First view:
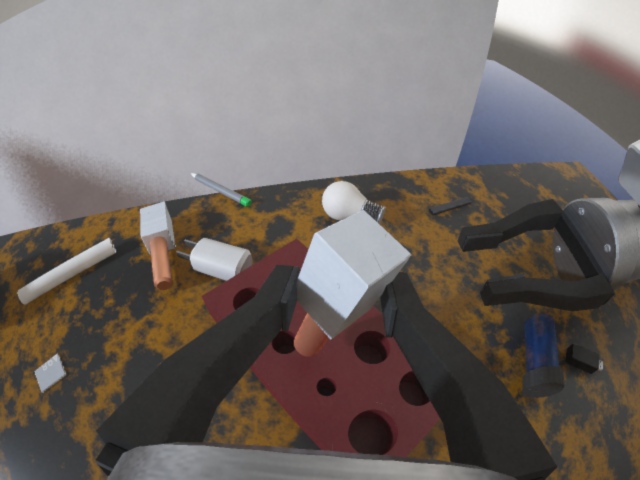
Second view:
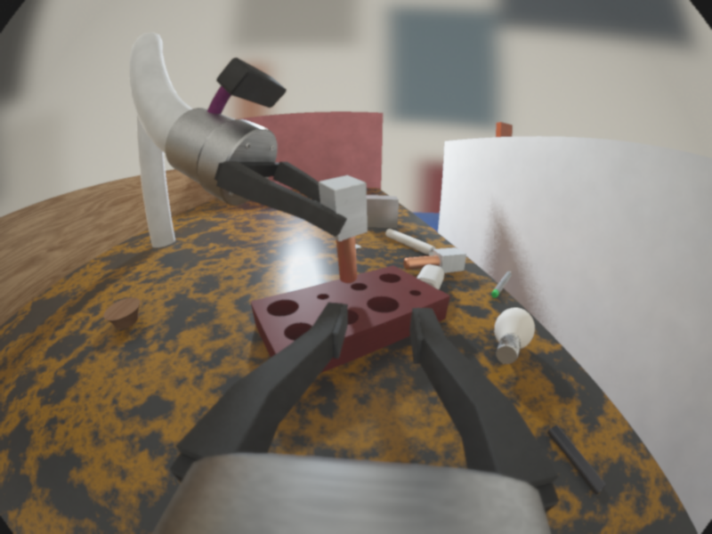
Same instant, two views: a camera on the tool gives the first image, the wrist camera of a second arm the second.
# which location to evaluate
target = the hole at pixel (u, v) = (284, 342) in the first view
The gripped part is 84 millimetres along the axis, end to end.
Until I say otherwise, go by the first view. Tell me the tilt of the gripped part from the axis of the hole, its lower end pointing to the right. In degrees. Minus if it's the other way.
-13
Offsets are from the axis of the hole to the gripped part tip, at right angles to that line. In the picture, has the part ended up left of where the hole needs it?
No
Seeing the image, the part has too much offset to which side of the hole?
The right
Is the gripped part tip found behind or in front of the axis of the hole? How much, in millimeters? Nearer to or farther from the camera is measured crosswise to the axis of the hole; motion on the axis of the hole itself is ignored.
8 mm in front
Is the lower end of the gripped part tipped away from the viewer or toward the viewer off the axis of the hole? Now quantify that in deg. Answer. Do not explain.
2° away
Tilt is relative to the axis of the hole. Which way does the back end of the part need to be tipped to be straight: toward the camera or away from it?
The back end needs to be tipped away from the camera.
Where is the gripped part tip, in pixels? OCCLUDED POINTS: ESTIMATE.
[306, 345]
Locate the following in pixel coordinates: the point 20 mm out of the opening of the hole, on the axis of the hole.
[282, 326]
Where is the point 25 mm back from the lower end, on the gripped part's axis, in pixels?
[318, 325]
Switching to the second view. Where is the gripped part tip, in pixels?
[348, 279]
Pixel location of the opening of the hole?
[358, 286]
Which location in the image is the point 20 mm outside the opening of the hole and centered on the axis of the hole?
[359, 266]
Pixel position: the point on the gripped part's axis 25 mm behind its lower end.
[346, 254]
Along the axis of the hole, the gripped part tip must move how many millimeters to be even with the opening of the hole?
13 mm
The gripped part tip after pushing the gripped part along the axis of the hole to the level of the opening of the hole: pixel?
[348, 292]
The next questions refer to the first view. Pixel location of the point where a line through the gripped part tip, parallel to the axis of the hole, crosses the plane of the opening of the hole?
[306, 353]
